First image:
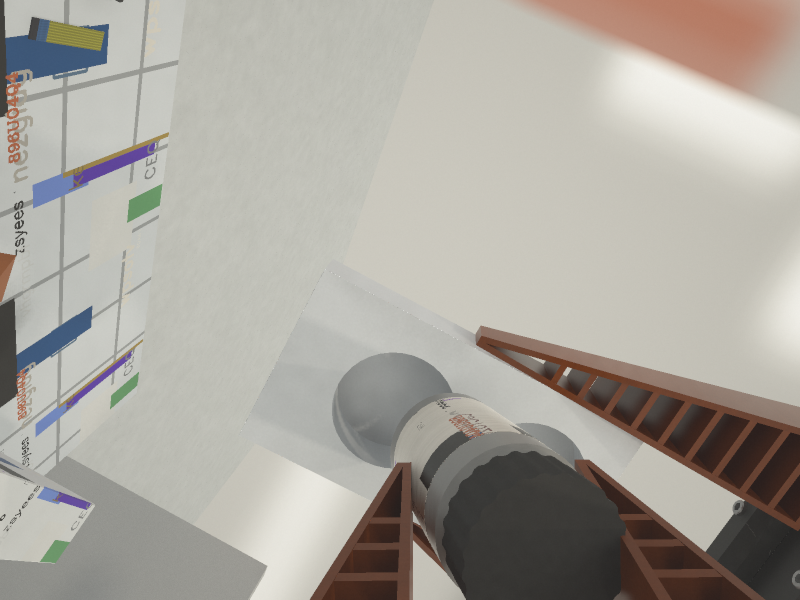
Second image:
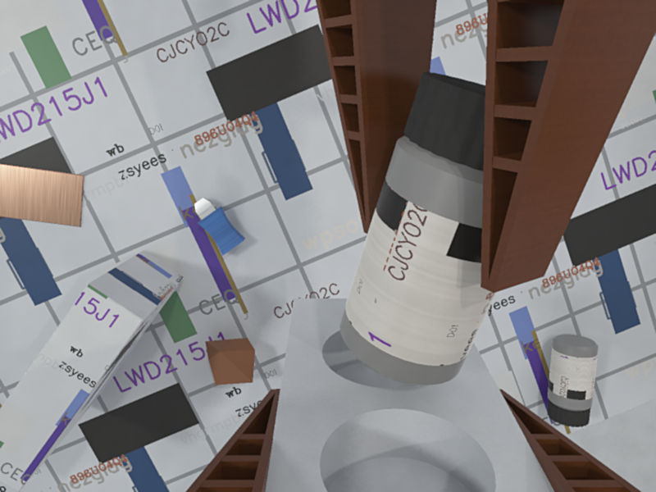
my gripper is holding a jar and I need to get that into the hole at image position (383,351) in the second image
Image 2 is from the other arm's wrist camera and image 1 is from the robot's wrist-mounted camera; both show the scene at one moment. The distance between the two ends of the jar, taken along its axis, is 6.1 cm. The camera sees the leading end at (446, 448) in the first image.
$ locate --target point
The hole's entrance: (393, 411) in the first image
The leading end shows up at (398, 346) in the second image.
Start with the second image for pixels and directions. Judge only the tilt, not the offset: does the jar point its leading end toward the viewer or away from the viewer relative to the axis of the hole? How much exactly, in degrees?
4 degrees away
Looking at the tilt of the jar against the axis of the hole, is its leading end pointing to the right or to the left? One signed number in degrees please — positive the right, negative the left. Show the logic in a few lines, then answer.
Leading end at (398, 346)
50 mm back along its center line: (473, 150)
If it were straight, that would be at (409, 137)
The difference has a component of 64.1 px to the right
At about 4.97 px/mm, that's 64.1 / 4.97 = 12.9 mm
Its back end leans asin(12.9 / 50) = 15° that way, so its leading end points to the left
=> -15
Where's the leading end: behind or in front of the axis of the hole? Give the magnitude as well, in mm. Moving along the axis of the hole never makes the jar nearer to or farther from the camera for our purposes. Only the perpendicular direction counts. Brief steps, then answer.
The second image: leading end at (398, 346), hole at (383, 351)
The first image: leading end at (446, 448), hole at (393, 411)
Let g be the gap along the axis, d the offset away from the second image's camera, and s the offset to the right in the second image
s ≈ 3.7 mm
In the second image it looks 1.4 mm out along the axis: 0.86 g + 0.51 d - 0.01 s = 1.4
In the first image it looks 14.5 mm across the axis (right is positive): -0.85 d + 0.53 s = 14.5
Solving: g = 10.4 mm, d = -14.8 mm
=> 14.8 mm in front
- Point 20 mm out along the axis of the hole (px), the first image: (390, 444)
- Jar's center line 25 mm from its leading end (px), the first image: (476, 482)
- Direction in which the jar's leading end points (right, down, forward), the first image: [-0.19, -0.05, 0.98]
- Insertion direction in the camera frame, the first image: [0.02, -0.22, 0.98]
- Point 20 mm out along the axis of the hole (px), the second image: (386, 285)
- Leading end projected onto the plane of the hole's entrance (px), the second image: (396, 383)
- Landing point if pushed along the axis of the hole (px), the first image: (444, 431)
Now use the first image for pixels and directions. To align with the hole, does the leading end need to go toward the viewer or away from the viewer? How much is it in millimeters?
6.1 mm toward
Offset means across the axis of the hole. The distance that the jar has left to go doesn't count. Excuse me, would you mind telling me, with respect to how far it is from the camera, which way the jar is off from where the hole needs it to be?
Too far from the camera
